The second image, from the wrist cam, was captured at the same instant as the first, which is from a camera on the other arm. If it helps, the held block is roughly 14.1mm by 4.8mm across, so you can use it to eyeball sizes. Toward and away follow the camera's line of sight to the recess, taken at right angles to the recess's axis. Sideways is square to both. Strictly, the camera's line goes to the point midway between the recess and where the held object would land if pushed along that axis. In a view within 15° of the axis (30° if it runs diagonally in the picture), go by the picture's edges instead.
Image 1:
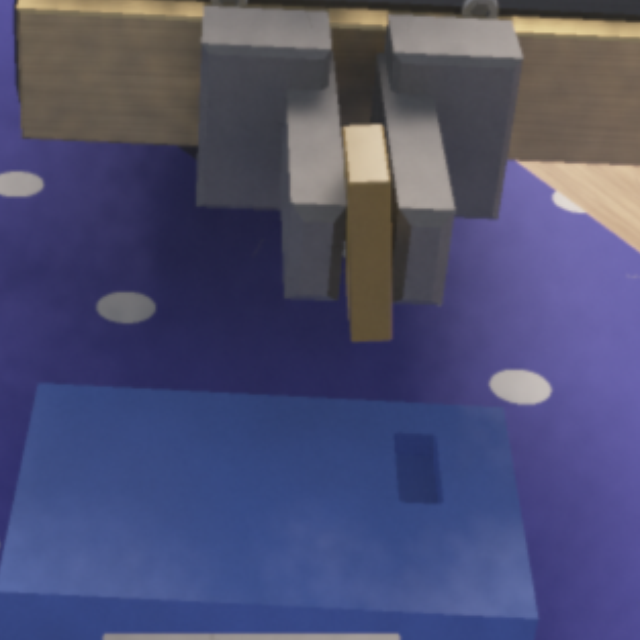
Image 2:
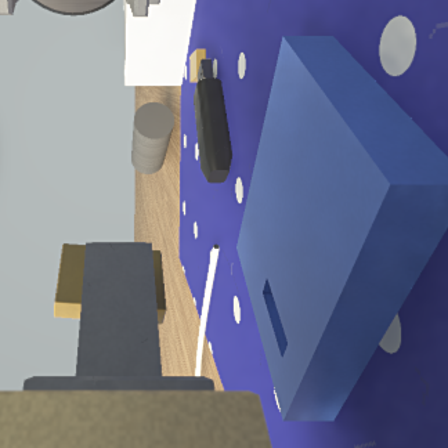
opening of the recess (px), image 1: (418, 467)
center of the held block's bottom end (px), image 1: (368, 310)
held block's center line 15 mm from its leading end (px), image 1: (366, 199)
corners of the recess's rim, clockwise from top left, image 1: (393, 432), (436, 434), (443, 504), (398, 502)
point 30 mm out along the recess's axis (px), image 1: (445, 265)
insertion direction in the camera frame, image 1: [-0.05, 0.79, 0.62]
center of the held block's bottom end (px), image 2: (162, 285)
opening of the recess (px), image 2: (274, 316)
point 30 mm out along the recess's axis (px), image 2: (131, 316)
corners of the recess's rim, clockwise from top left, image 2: (266, 276), (288, 343), (282, 359), (262, 292)
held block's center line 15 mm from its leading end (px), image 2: (87, 280)
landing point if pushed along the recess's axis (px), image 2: (280, 285)
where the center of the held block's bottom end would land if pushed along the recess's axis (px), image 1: (351, 469)
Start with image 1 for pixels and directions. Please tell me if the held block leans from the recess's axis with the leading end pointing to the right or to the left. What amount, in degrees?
6° right
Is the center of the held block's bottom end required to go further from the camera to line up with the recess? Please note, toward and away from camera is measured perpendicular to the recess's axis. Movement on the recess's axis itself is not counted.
yes
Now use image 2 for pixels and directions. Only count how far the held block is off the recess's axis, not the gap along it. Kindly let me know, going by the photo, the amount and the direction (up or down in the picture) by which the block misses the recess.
Up, 5.8 mm
